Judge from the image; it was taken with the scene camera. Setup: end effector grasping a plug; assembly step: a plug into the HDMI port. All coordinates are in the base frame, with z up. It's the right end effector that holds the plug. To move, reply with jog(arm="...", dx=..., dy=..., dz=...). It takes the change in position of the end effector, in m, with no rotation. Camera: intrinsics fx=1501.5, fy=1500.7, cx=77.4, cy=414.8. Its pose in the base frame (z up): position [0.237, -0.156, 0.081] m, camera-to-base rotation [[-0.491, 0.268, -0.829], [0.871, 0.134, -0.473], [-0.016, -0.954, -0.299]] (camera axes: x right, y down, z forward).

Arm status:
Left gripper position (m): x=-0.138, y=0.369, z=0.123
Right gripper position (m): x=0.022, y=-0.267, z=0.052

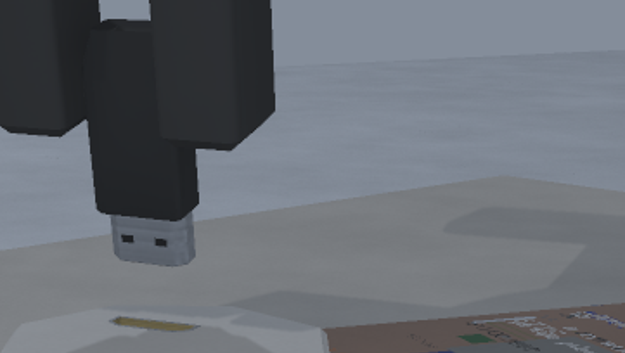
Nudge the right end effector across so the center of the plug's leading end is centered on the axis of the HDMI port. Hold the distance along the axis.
jog(arm="right", dx=0.005, dy=0.002, dz=0.000)
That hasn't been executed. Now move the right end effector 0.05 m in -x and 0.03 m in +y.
jog(arm="right", dx=-0.050, dy=0.030, dz=0.000)
